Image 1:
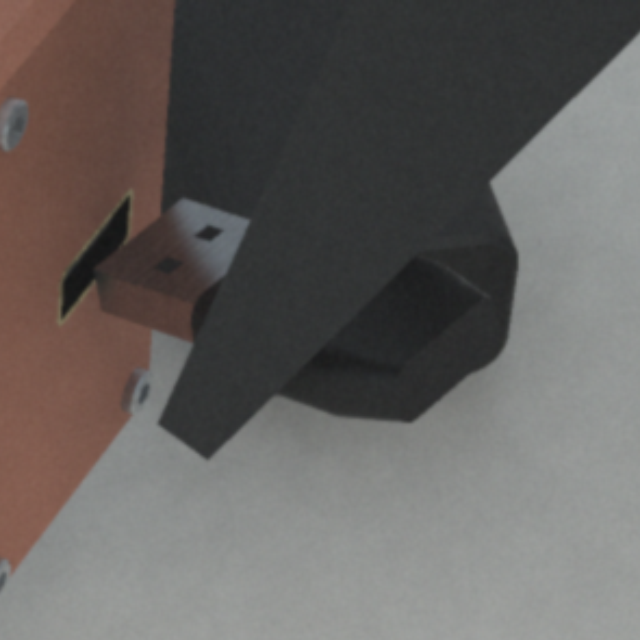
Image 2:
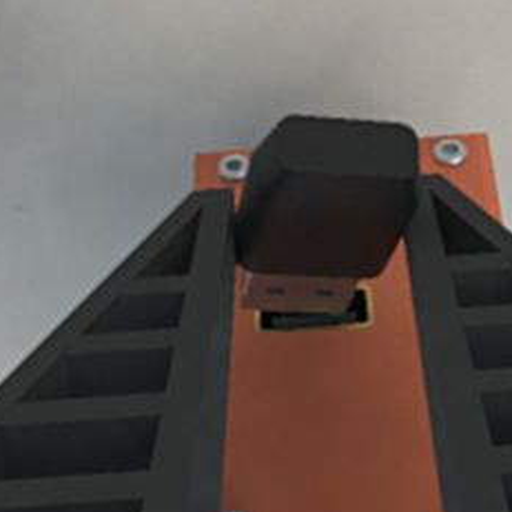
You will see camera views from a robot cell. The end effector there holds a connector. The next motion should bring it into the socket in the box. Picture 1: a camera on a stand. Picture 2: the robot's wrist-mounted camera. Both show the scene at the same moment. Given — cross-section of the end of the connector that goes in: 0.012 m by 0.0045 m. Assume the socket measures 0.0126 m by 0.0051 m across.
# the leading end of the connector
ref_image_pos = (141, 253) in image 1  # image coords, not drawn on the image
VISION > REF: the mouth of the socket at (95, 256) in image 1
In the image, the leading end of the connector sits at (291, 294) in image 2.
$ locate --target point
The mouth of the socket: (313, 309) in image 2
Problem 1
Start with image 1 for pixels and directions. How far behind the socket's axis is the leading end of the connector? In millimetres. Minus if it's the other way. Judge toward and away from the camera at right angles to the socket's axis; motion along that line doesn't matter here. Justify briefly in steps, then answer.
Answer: Image 1: tip at (141, 253), socket at (95, 256)
Image 2: tip at (291, 294), socket at (313, 309)
Let g be the gap along the axis, d the offset away from image 1's camera, and s the offset downward in image 1
s ≈ -1.5 mm
In image 1 it looks 3.5 mm out along the axis: 0.95 g + 0.32 d = 3.5
In image 2 it looks -2.3 mm across the axis (right is positive): -0.69 d + 0.73 s = -2.3
Solving: g = 3.1 mm, d = 1.7 mm
Answer: 1.7

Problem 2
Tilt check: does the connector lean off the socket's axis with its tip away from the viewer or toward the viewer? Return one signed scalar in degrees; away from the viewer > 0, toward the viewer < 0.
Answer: 19

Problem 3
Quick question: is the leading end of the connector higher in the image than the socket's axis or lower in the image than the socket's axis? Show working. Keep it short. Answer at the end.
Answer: Tip at (141, 253), socket at (95, 256)
Gap along the axis ≈ 3.2 mm
Pushed straight in, it lands at (107, 241)
Its miss has a component of 18.4 px toward the top of the picture
Scale that way ≈ 11.9 px/mm
Offset = 18.4 / 11.9 = 1.5 mm
Answer: Higher

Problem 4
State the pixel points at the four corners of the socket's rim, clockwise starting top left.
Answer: (130, 191), (127, 237), (59, 322), (62, 277)

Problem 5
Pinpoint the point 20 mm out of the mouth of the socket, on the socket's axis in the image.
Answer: (310, 335)

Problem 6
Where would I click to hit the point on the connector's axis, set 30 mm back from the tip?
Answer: (423, 351)

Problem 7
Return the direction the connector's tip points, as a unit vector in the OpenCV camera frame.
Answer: [-0.71, -0.31, 0.63]

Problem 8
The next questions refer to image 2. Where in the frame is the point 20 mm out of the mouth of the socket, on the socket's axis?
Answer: (300, 192)

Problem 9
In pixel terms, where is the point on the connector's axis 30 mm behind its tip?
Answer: (343, 160)

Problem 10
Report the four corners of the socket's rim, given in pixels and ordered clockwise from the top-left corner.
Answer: (259, 295), (366, 288), (369, 323), (259, 331)

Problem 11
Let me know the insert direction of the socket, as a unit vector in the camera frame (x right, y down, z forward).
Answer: [0.05, 0.58, 0.81]

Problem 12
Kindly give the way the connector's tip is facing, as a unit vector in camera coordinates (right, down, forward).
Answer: [-0.19, 0.38, 0.90]

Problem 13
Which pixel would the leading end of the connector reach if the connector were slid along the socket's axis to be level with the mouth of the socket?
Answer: (294, 310)
